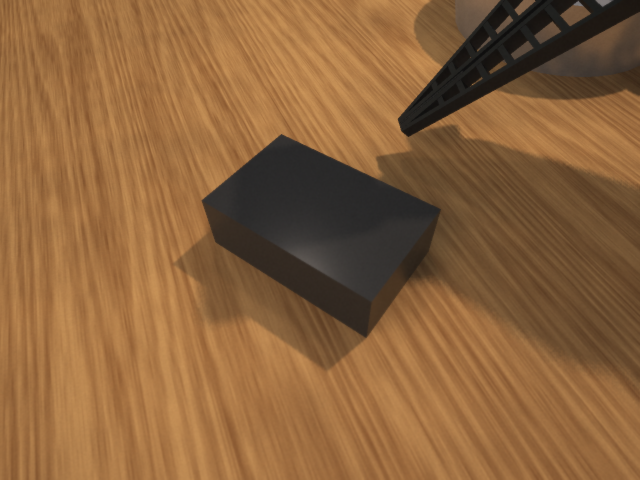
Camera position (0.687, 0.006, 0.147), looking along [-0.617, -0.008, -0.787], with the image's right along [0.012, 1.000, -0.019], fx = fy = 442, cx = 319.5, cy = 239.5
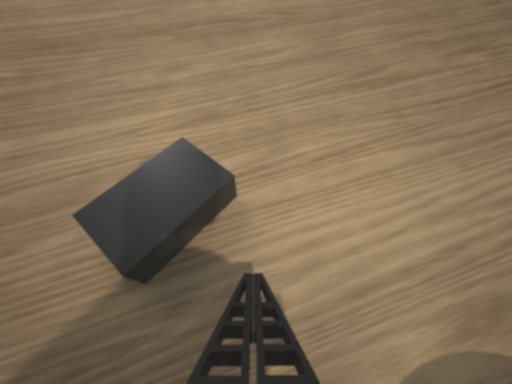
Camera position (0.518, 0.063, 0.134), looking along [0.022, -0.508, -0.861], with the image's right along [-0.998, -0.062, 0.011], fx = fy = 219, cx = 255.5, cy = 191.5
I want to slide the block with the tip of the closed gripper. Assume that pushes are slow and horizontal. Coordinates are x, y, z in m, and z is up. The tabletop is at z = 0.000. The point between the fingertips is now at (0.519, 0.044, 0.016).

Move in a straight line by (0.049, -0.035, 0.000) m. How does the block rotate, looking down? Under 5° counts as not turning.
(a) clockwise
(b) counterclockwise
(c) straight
c
